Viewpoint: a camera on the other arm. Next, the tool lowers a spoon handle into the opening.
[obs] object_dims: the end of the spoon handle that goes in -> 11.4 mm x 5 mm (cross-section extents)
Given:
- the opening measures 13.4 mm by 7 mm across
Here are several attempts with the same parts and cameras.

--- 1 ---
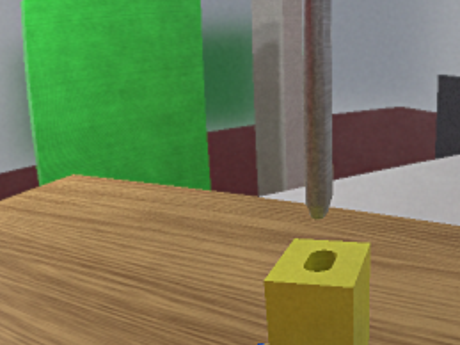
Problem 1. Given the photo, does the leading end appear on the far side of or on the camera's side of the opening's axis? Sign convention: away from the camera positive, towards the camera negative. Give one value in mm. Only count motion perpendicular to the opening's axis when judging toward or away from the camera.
0.0
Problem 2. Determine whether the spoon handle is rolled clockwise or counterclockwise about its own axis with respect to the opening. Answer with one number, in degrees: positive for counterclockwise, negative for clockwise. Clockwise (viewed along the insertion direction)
0.0
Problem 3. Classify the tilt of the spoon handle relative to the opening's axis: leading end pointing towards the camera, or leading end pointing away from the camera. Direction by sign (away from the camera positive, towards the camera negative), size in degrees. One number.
0.0
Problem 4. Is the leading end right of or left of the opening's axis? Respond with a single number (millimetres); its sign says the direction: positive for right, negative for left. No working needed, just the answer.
0.0

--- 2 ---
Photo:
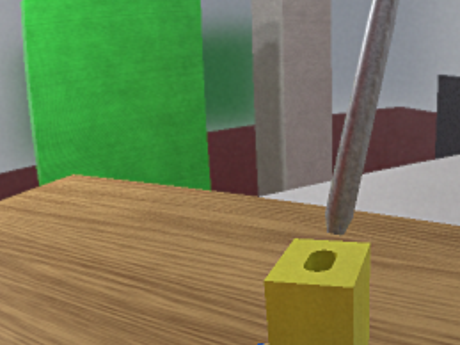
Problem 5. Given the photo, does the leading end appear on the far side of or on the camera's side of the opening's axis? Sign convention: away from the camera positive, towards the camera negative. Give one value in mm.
-11.7
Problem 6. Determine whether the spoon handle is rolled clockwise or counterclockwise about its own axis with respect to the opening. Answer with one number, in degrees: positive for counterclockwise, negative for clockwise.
-1.7
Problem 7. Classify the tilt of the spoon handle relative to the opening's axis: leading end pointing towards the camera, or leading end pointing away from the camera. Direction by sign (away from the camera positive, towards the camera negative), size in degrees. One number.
-17.0
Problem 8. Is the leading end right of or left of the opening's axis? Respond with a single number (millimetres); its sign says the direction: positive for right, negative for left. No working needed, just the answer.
3.5

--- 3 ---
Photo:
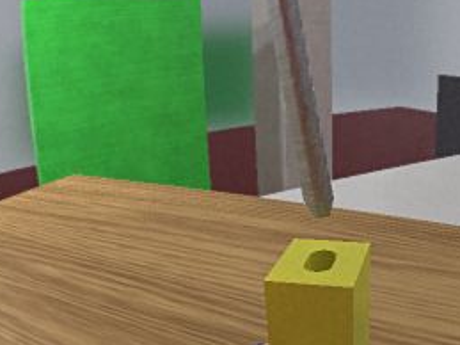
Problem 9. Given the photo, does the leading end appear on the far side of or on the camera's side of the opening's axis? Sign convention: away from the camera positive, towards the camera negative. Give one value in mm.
-0.1
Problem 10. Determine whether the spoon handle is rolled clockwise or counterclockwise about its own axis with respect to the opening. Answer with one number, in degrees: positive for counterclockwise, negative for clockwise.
35.0
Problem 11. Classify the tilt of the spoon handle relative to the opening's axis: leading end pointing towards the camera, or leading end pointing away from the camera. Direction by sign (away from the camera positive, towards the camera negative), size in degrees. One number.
-7.6
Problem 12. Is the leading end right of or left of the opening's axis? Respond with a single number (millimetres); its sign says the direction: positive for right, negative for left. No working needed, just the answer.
0.4

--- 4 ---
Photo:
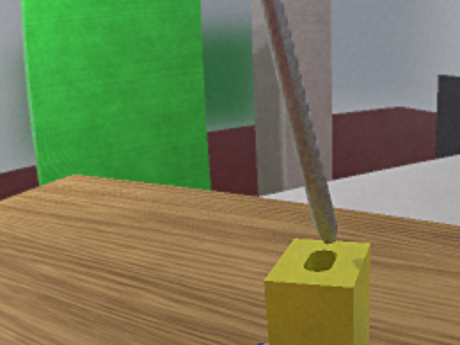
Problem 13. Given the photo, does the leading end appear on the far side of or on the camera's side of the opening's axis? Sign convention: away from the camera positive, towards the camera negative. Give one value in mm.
2.3
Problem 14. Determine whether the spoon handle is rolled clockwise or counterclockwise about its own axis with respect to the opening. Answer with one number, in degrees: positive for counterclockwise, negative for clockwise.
21.8
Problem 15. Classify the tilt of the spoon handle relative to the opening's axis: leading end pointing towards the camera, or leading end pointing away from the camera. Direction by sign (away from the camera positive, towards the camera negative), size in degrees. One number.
0.2
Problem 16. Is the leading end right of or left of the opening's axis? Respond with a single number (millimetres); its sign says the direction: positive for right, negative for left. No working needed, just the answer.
2.1

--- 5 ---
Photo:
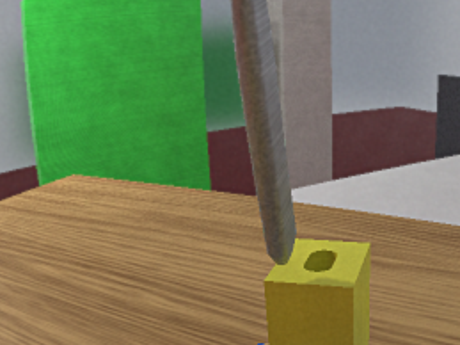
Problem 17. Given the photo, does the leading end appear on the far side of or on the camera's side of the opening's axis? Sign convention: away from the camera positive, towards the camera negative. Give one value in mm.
-6.8
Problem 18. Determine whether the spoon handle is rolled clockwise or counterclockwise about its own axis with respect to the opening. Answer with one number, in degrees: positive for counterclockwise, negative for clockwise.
-1.1
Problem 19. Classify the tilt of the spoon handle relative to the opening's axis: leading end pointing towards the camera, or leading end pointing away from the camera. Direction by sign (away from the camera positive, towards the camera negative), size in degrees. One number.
14.0
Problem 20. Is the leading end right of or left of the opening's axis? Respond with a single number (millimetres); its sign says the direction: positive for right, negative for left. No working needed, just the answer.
-8.6

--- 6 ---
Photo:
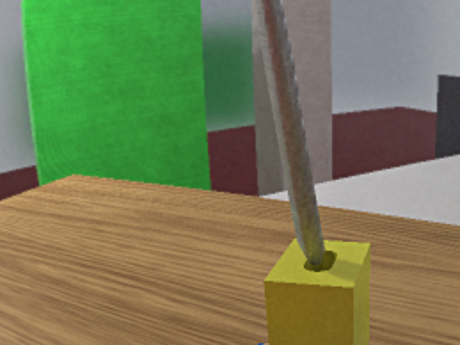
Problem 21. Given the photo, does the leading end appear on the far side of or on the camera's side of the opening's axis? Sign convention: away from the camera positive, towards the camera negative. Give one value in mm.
0.3
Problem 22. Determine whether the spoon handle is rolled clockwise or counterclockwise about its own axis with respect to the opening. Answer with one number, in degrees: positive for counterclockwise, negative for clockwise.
29.5
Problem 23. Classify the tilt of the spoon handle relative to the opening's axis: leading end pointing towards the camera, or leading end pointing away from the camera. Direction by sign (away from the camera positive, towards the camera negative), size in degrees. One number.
6.2
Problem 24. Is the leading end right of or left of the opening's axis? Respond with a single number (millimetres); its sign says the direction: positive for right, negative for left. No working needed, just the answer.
-1.9

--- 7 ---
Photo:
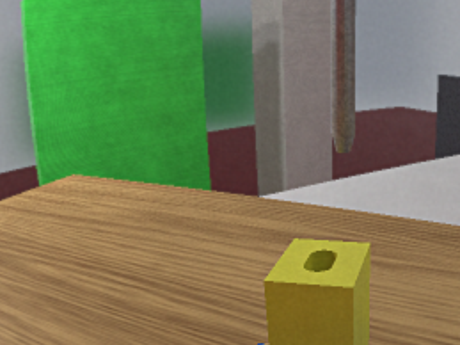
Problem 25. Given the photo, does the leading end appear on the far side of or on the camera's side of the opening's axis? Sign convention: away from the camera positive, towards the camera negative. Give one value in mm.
-0.7
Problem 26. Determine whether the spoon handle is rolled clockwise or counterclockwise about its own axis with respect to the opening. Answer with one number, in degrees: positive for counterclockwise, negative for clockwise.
13.7
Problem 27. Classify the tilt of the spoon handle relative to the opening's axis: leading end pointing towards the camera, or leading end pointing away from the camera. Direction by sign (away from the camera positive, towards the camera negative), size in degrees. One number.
-4.0
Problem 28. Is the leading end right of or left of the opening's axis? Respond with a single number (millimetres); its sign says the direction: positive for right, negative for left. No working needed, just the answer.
5.5
